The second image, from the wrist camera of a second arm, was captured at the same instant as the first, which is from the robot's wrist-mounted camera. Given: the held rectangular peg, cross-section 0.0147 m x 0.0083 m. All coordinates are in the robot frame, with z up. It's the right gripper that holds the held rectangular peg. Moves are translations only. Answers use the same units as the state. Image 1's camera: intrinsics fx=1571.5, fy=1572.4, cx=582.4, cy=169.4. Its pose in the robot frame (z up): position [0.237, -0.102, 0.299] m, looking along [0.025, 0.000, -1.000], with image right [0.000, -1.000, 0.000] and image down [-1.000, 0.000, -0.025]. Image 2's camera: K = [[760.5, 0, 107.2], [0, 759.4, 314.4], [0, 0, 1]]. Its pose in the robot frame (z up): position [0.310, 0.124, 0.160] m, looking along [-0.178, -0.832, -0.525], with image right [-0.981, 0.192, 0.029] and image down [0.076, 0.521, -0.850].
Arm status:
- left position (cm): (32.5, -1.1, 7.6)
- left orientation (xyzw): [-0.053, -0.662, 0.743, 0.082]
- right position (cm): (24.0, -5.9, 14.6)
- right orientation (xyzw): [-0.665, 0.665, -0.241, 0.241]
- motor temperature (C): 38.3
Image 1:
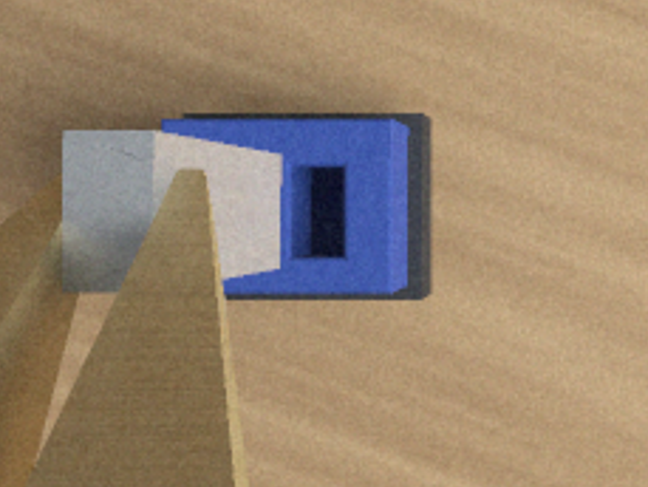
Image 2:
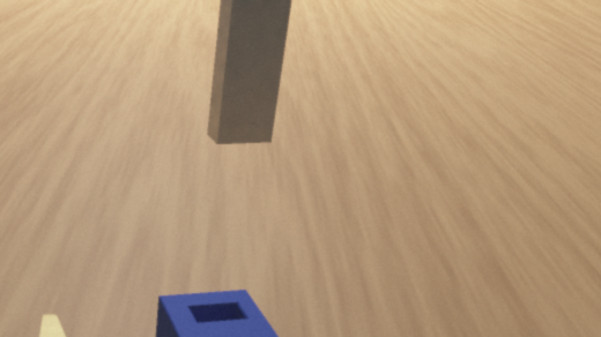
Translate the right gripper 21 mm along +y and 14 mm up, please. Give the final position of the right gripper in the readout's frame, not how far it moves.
(24.0, -3.8, 16.0)
